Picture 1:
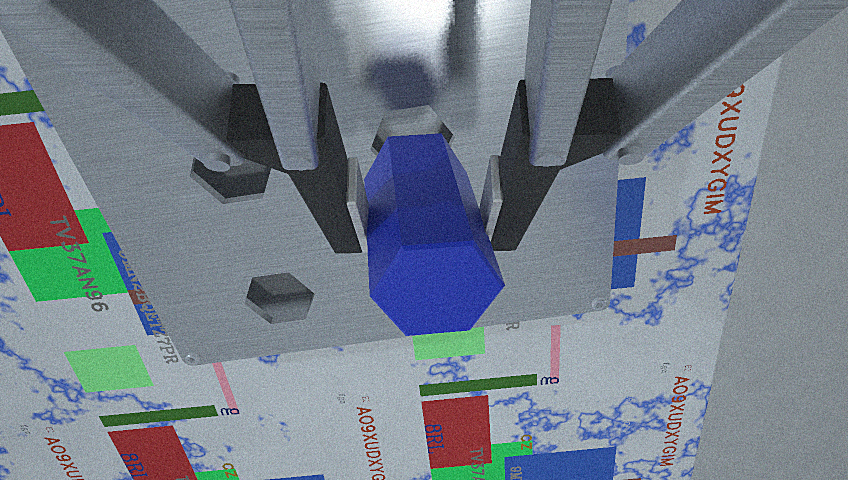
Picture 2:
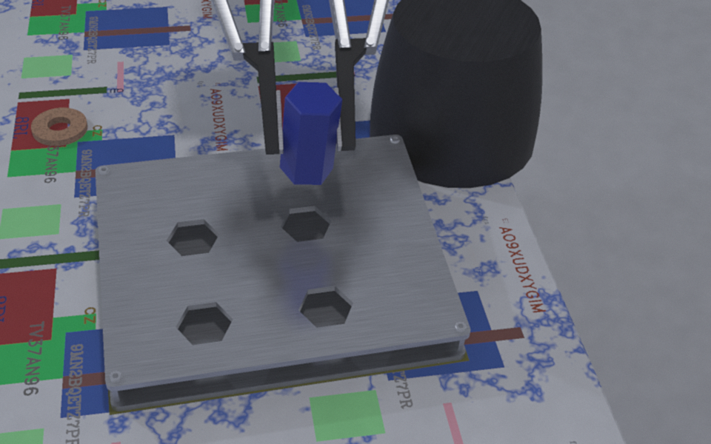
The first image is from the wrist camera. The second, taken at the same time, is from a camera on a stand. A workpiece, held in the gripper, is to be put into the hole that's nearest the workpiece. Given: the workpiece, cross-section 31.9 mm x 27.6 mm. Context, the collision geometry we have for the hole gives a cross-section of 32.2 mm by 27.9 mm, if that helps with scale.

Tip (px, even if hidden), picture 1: (415, 174)
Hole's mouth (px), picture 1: (412, 143)
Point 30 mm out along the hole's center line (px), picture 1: (415, 182)
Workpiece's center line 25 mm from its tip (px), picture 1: (424, 219)
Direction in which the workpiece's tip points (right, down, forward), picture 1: [-0.11, -0.58, 0.81]
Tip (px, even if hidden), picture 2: (306, 168)
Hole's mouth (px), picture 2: (306, 223)
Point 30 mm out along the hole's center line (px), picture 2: (306, 189)
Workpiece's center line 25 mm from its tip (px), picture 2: (309, 138)
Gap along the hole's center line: 39.4 mm
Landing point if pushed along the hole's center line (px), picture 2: (305, 213)
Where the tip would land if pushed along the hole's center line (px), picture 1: (411, 122)
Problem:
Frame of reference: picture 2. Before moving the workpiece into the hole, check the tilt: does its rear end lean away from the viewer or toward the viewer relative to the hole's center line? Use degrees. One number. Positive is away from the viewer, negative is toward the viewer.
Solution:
-1
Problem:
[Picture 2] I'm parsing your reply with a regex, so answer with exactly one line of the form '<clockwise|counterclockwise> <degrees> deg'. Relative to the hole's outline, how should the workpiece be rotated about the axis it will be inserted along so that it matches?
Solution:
counterclockwise 7 deg
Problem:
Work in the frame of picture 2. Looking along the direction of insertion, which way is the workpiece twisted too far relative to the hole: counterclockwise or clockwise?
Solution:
clockwise
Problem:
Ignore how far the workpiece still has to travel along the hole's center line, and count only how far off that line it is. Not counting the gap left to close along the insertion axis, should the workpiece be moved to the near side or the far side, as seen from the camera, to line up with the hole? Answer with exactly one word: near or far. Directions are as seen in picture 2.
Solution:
near
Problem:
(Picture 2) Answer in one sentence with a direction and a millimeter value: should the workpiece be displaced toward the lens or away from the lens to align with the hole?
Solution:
It should be displaced 8.2 mm toward the lens.
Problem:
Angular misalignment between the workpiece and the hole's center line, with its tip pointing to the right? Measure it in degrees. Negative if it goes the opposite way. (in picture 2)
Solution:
-3
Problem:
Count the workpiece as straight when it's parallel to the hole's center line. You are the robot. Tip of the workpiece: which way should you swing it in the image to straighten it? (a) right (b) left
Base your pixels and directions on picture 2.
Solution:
a
